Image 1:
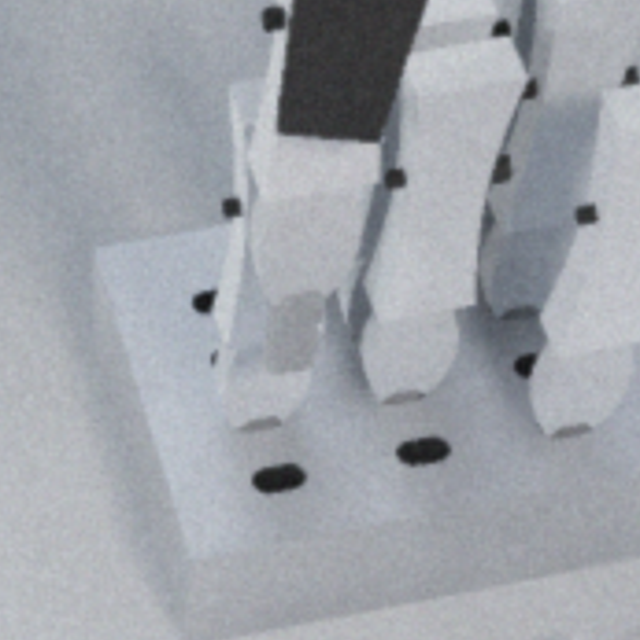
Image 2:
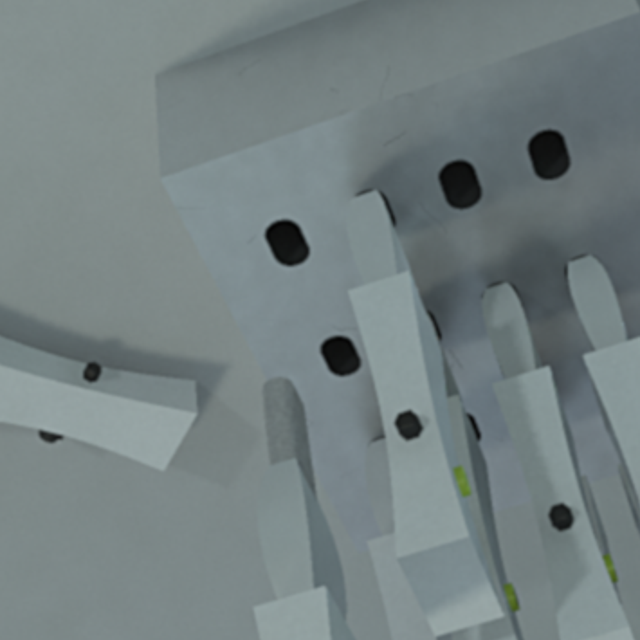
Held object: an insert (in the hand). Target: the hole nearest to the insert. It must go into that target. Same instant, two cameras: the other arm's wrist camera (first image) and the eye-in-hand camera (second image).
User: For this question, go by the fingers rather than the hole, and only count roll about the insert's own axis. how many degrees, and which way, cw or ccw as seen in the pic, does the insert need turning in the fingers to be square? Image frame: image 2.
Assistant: 18° cw
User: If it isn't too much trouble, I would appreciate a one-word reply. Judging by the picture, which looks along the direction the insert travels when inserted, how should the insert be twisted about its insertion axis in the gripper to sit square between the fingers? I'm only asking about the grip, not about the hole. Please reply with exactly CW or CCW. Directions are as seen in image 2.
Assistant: CW
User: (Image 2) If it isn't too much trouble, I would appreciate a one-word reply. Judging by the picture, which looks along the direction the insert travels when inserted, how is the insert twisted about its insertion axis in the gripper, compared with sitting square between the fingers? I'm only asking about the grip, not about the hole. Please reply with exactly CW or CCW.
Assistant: CCW
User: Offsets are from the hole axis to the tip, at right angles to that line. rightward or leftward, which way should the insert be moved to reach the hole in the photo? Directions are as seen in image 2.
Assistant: rightward
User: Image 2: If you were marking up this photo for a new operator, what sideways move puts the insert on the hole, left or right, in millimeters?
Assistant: Right, 2.5 mm
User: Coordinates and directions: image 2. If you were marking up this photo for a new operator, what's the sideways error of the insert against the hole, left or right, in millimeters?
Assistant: Left, 2.5 mm
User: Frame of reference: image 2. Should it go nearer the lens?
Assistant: No
